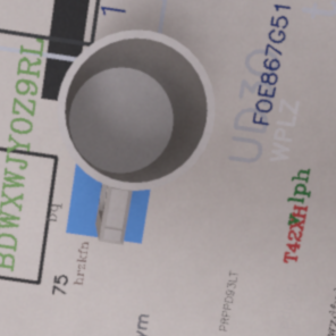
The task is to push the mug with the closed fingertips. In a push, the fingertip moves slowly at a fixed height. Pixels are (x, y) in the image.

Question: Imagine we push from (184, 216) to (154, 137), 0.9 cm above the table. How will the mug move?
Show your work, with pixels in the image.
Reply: In the image, it goes mostly up.
The center of mass is at (124, 129). Projected to the push's height, it's at (120, 131).
The push's line passes right of the center of mass.
Pushing up, right of the center of mass, turns it counterclockwise.
Answer: It slides, and turns counterclockwise by about 15° (seen from above).
